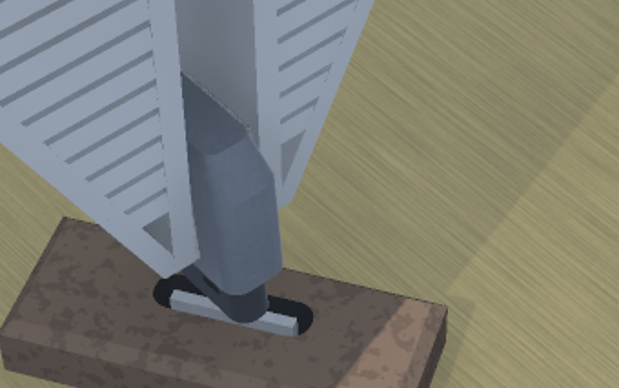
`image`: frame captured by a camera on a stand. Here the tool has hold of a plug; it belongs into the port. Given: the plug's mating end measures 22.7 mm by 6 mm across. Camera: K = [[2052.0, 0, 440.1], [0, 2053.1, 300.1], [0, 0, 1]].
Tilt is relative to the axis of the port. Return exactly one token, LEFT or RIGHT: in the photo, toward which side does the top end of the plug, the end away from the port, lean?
LEFT

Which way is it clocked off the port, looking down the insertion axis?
Clockwise

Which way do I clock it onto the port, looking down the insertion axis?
Counterclockwise

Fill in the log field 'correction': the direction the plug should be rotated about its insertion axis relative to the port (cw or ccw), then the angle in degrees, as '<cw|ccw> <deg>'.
ccw 33

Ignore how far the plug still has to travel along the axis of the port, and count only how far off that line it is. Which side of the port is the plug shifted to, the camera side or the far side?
The far side, 3.4 mm.

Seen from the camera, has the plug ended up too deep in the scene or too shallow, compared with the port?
Too deep

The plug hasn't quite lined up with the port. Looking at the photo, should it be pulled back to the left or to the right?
It should be pulled back to the right.

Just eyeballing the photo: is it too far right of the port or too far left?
It's too far left.
